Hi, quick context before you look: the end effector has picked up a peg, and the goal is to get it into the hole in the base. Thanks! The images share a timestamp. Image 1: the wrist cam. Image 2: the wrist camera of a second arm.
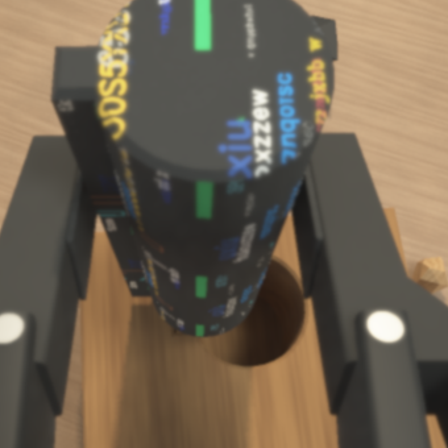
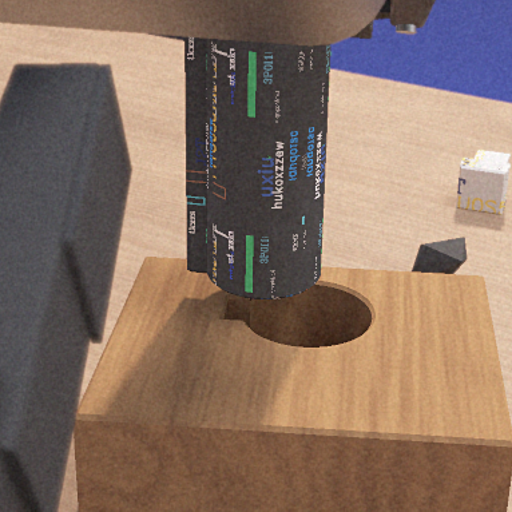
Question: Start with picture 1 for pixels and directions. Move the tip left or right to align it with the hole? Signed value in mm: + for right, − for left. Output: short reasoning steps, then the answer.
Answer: Tip at (203, 284), hole at (247, 307)
Gap along the axis ≈ 7.7 mm
Pushed straight in, it lands at (203, 290)
Its miss has a component of 43.9 px left
Scale that way ≈ 3.17 px/mm
Offset = 43.9 / 3.17 = 13.8 mm
Final answer: 13.8
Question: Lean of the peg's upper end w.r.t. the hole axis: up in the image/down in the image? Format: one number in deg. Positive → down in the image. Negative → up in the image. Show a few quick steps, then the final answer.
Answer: Tip at (203, 284)
50 mm back along its center line: (205, 231)
If it were straight, that would be at (205, 232)
The difference has a component of 0.7 px up in the image
At about 4.07 px/mm, that's 0.7 / 4.07 = 0.2 mm
Its upper end leans asin(0.2 / 50) = 0° that way
Final answer: 0
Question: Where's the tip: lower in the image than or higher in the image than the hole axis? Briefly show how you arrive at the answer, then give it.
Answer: Tip at (203, 284), hole at (247, 307)
Gap along the axis ≈ 7.7 mm
Pushed straight in, it lands at (203, 290)
Its miss has a component of 17.1 px up in the image
Scale that way ≈ 3.12 px/mm
Offset = 17.1 / 3.12 = 5.5 mm
Final answer: higher
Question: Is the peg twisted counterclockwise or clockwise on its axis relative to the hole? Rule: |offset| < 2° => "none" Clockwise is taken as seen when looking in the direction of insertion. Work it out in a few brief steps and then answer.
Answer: Across its tip, its midline runs from (145, 284) to (261, 283)
Matched to the hole, that would run from (145, 289) to (261, 279)
So it's rolled about 5° clockwise
Final answer: clockwise
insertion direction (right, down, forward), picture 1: [0.02, 0.35, 0.94]
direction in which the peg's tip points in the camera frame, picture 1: [0.02, 0.35, 0.94]
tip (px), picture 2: (264, 273)
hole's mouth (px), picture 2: (308, 311)
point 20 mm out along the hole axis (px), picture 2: (310, 248)
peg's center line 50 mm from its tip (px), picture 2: (267, 109)
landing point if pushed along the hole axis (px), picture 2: (263, 297)
